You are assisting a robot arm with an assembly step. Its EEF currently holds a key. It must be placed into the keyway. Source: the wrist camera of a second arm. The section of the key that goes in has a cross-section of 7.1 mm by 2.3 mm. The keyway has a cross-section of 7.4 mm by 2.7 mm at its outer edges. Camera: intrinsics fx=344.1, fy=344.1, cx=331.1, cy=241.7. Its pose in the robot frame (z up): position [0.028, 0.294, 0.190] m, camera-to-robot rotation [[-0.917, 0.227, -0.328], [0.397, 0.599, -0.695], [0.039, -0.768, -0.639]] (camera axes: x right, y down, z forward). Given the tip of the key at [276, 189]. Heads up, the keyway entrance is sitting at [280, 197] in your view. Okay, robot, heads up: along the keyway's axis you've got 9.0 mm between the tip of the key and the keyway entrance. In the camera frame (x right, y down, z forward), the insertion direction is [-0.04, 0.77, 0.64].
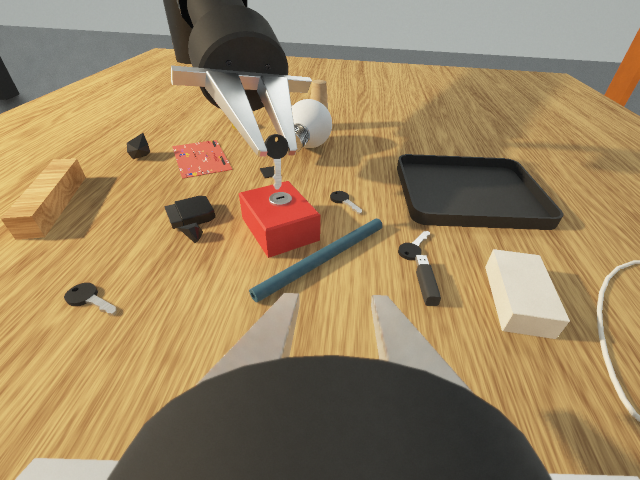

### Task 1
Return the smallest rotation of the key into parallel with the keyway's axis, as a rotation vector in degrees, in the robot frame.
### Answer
[-15, 8, 0]
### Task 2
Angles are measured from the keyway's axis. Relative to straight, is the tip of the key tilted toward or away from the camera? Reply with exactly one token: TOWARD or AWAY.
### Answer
TOWARD
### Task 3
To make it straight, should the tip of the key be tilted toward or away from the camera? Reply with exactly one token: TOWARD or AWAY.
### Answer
AWAY
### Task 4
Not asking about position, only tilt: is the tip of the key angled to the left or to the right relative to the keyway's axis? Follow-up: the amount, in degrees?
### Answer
Left, 4°
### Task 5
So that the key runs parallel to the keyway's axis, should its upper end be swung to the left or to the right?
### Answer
Left
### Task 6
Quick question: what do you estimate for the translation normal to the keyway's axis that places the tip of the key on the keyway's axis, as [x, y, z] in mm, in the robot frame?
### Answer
[-2.7, -0.2, 0.0]
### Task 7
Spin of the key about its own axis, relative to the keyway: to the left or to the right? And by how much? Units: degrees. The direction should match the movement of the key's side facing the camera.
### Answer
Unclear from this view: probably between 15° left and 37° right. A closer look or another angle would help.
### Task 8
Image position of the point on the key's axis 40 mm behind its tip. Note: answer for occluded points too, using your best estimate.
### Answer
[276, 139]
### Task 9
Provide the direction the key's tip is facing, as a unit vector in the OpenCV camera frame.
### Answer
[-0.06, 0.92, 0.40]
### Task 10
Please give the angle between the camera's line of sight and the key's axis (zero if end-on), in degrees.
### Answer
75°
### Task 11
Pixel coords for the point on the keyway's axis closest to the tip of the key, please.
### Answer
[279, 188]
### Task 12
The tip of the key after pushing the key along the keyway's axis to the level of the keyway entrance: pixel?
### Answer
[277, 198]
